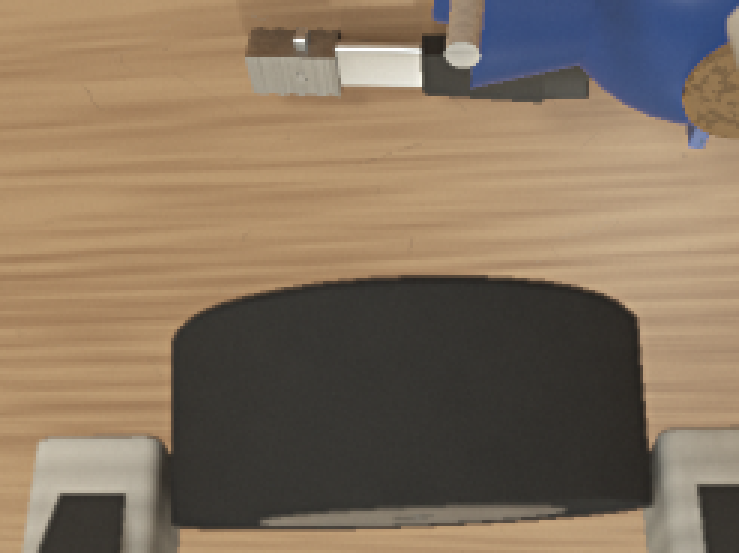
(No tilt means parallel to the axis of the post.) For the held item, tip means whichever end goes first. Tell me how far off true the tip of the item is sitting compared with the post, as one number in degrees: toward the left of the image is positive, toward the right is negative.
9°

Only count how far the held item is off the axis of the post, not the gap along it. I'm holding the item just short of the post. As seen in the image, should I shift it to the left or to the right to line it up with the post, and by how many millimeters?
To the right, 2 mm

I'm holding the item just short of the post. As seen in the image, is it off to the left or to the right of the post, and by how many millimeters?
To the left, 2 mm

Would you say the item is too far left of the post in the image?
Yes

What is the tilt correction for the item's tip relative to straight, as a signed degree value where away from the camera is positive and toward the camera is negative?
+20°

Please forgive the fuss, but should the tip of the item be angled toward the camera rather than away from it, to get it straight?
No

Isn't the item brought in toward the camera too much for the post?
No

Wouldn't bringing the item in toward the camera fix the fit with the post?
Yes
